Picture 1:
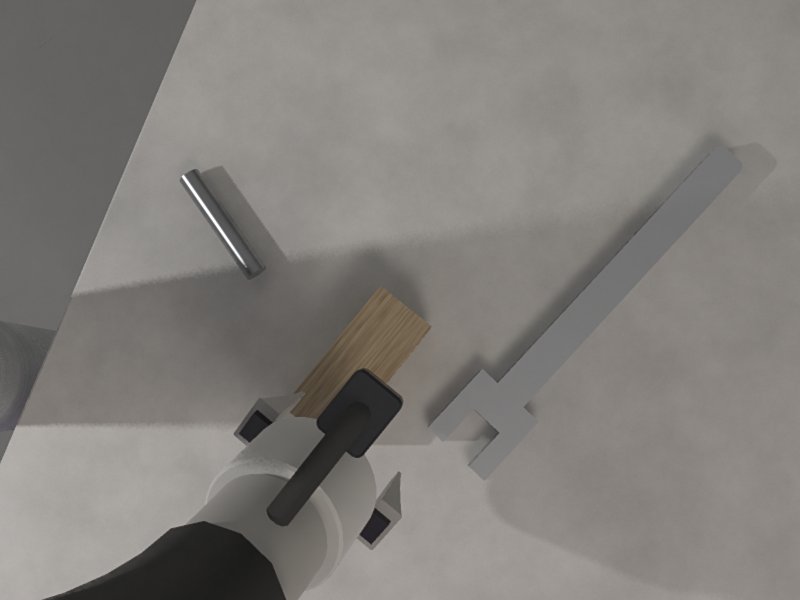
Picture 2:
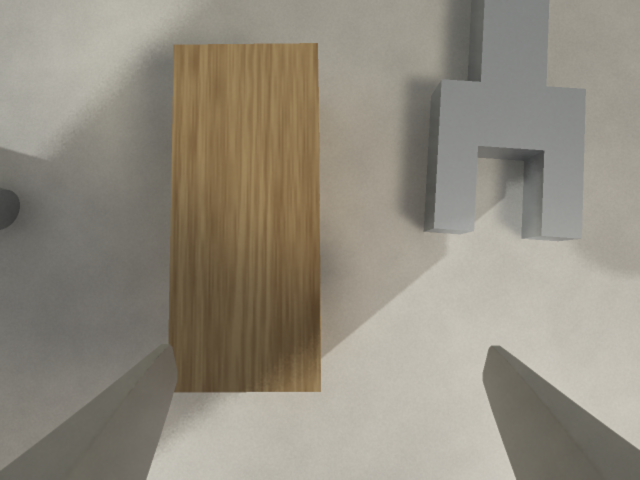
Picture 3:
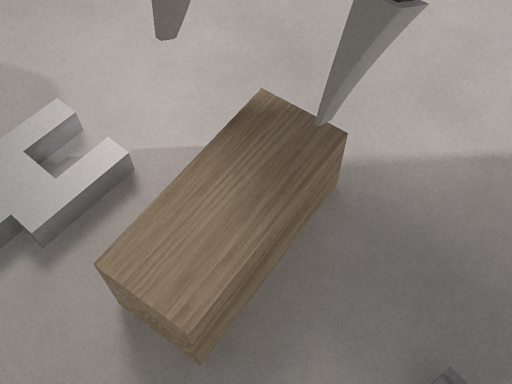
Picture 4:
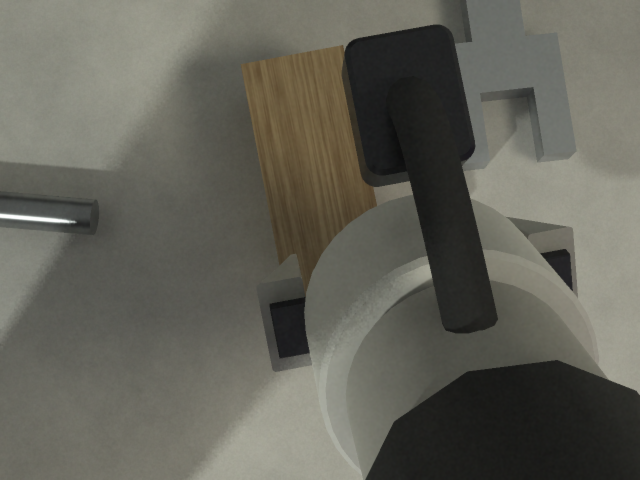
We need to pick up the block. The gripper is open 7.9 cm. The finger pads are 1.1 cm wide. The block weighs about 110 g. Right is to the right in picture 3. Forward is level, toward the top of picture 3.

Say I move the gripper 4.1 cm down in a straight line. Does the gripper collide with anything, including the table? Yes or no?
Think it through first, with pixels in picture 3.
Path of the gripper's tip: (239, 78) to (242, 139)
Height above the table: 5.5 cm to 1.4 cm
After 1.3 cm, a finger hits the block at (328, 138).
Answer: Yes
